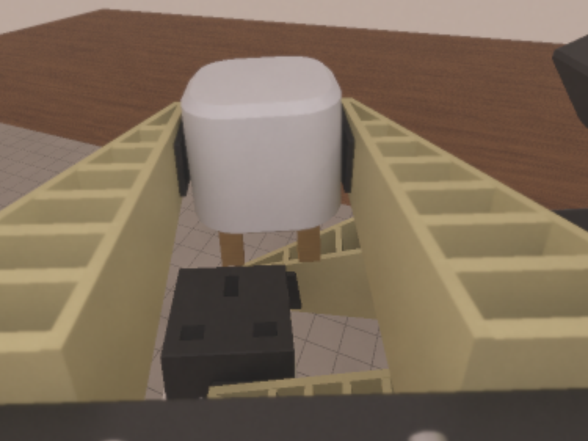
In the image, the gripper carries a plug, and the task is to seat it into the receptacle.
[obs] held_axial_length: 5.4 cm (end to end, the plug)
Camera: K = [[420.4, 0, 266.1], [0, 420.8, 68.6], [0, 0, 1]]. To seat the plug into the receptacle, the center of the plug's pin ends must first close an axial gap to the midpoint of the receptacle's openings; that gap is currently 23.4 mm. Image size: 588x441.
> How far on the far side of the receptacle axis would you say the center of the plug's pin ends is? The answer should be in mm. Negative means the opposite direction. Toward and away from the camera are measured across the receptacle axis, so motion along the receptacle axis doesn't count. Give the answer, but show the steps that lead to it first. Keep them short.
Tip at [270, 237], receptacle at [230, 304]
Gap along the axis ≈ 23.4 mm
Pushed straight in, it lands at [271, 295]
Its miss has a component of 6.0 px away from the camera
Scale that way ≈ 2.55 px/mm
Offset = 6.0 / 2.55 = 2.4 mm
So: +2.4

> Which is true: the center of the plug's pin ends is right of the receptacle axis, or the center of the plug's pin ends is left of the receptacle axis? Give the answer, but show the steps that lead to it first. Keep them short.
Tip at [270, 237], receptacle at [230, 304]
Gap along the axis ≈ 23.4 mm
Pushed straight in, it lands at [271, 295]
Its miss has a component of 41.8 px right
Scale that way ≈ 3.06 px/mm
Offset = 41.8 / 3.06 = 13.7 mm
So: right

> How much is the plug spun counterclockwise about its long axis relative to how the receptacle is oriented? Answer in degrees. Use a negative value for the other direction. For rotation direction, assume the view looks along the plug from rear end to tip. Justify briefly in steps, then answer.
Across its tip, its midline runs from [225, 239] to [315, 234]
Matched to the receptacle, that would run from [225, 240] to [315, 233]
So it's rolled about 1° clockwise
So: -1

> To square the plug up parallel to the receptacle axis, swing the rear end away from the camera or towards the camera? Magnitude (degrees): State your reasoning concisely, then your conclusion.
If it were straight, the plug would be seen about 50° from end-on
It's seen about 49° from end-on
Its rear end leans 50 - 49 = 1° towards the camera, so its tip points away from the camera
So: away, 1°

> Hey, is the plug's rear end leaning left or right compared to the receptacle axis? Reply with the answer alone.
left

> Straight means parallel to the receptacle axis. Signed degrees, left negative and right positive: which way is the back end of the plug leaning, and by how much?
-2°
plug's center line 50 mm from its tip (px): [261, 89]
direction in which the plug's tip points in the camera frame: [0.05, 0.94, 0.33]
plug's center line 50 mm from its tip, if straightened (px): [267, 87]
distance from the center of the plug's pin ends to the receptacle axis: 13.9 mm
